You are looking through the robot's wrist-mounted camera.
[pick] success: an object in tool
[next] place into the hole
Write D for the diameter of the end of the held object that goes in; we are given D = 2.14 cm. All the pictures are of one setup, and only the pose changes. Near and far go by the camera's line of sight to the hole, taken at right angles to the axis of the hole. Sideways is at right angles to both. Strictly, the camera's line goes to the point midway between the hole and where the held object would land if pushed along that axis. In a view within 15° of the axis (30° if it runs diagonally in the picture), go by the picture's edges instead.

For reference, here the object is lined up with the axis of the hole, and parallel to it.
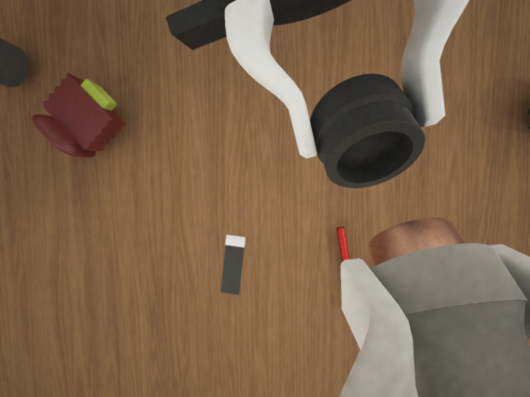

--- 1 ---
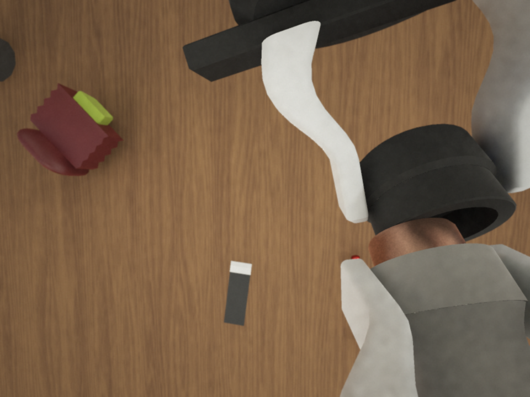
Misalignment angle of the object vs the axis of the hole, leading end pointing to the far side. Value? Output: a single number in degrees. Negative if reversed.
0
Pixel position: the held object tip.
(408, 236)
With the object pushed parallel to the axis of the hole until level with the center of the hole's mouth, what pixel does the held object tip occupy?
(408, 236)
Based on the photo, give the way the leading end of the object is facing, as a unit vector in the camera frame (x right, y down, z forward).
[-0.08, -0.82, 0.57]

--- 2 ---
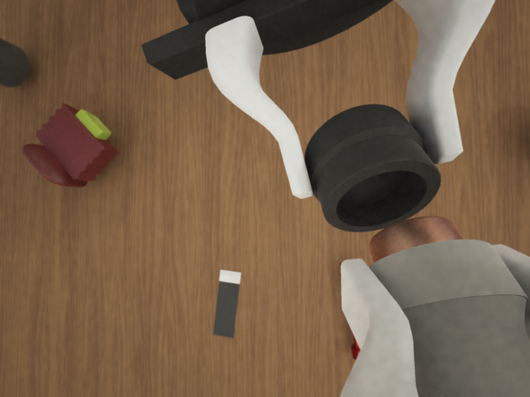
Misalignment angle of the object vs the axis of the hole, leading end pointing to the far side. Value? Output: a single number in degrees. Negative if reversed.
-2
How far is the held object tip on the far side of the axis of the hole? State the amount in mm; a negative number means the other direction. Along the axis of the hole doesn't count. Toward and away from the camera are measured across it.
7
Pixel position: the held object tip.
(408, 236)
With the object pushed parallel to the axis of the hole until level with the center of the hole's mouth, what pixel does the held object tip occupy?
(394, 209)
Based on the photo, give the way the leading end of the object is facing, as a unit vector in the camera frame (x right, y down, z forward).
[-0.05, -0.79, 0.61]

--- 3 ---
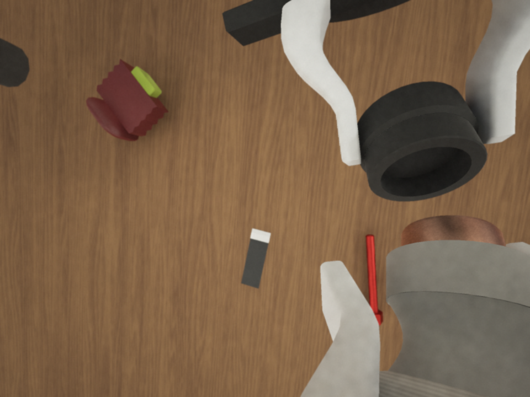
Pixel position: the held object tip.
(446, 234)
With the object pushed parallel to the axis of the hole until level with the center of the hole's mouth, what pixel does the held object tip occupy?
(424, 174)
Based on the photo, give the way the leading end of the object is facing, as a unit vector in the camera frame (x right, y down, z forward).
[0.25, -0.83, 0.50]

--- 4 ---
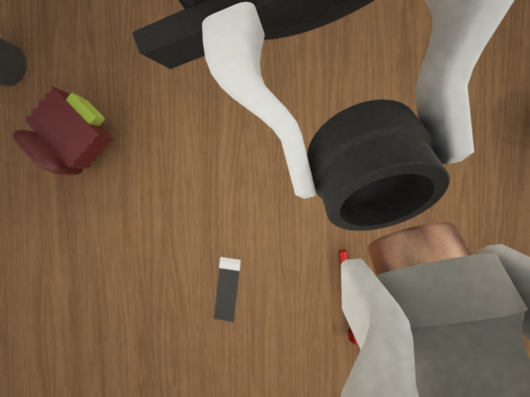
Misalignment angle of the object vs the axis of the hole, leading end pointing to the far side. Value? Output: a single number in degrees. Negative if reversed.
-10
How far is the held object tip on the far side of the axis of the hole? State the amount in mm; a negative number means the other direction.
5
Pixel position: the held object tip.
(408, 237)
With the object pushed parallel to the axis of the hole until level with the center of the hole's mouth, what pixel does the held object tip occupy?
(394, 208)
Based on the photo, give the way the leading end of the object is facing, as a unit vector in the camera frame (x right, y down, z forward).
[-0.14, -0.88, 0.45]

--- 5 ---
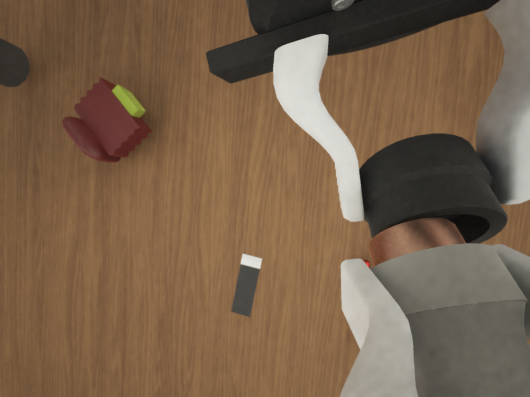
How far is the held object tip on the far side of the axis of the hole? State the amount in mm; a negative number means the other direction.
-7
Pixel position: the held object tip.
(408, 236)
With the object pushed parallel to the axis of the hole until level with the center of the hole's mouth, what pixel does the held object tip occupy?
(406, 232)
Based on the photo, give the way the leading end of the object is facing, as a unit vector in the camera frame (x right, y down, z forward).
[-0.08, -0.82, 0.57]

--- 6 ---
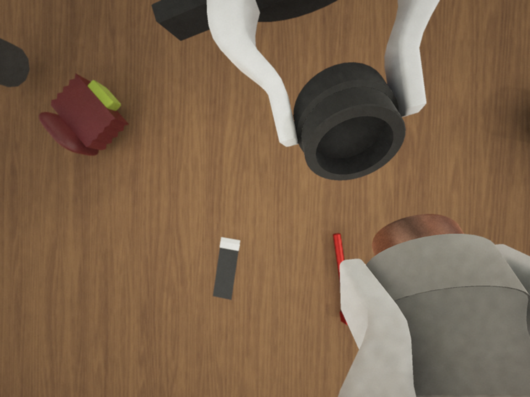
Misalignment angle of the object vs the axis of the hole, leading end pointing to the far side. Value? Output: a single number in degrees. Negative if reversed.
5
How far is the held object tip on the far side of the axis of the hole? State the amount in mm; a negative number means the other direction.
11
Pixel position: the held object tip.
(412, 236)
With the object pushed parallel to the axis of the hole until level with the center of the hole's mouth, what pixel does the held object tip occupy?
(378, 162)
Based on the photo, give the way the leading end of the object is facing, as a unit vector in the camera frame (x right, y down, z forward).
[0.03, -0.75, 0.66]

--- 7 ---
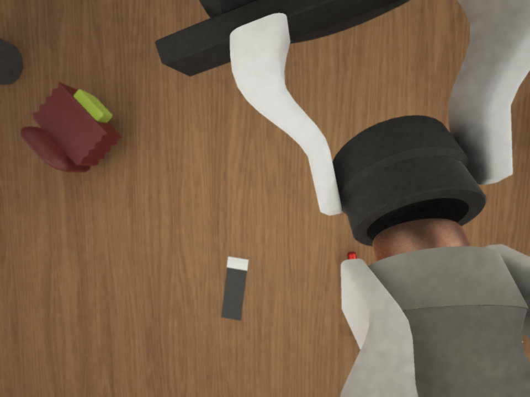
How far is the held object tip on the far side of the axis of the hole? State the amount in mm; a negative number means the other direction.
2
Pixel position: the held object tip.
(413, 236)
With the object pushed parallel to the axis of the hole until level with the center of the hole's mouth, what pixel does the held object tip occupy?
(410, 228)
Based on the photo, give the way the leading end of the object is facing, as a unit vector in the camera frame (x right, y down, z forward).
[0.01, -0.84, 0.54]
